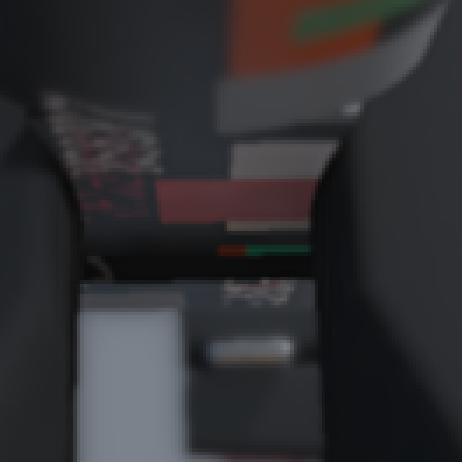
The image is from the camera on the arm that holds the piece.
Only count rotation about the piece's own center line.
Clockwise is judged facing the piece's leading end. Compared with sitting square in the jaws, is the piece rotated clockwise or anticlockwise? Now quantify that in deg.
0 degrees
